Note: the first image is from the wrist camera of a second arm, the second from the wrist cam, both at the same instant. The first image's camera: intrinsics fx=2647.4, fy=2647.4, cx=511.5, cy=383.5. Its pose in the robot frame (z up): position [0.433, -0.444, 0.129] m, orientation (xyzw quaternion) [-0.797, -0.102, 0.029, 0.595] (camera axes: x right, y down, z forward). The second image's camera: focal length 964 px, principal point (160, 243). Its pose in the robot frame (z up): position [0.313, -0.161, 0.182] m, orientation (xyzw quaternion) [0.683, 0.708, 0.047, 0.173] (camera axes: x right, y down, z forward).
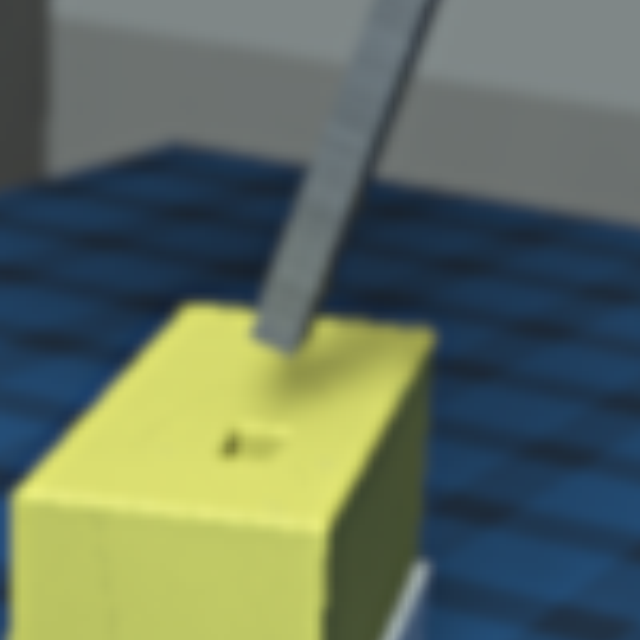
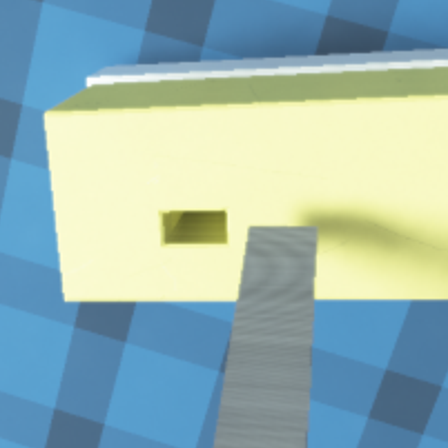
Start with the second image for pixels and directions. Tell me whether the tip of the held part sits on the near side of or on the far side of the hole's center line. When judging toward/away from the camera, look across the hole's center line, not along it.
Near side
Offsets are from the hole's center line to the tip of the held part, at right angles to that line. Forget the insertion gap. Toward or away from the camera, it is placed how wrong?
Too much toward the camera
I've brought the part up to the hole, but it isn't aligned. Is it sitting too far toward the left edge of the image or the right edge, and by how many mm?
The right edge, 13.3 mm
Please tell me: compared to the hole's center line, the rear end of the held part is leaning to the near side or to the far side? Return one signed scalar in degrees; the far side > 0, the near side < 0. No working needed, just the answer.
+16.1
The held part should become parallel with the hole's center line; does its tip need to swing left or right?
Right
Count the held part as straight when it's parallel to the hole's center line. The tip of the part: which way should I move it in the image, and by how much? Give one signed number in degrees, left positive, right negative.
-5.7°
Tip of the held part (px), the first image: (280, 336)
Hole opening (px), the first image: (252, 442)
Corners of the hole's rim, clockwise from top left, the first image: (237, 425), (286, 430), (267, 460), (216, 454)
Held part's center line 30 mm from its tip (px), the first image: (372, 93)
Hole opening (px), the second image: (194, 228)
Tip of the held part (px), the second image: (282, 240)
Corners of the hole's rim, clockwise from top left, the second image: (161, 212), (226, 210), (228, 244), (164, 245)
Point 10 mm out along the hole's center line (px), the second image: (184, 247)
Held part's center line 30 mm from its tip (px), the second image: (268, 377)
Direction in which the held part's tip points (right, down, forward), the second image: [0.16, -0.57, 0.81]
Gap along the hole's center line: 8.0 mm
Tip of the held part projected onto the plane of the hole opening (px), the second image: (285, 225)
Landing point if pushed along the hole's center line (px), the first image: (276, 403)
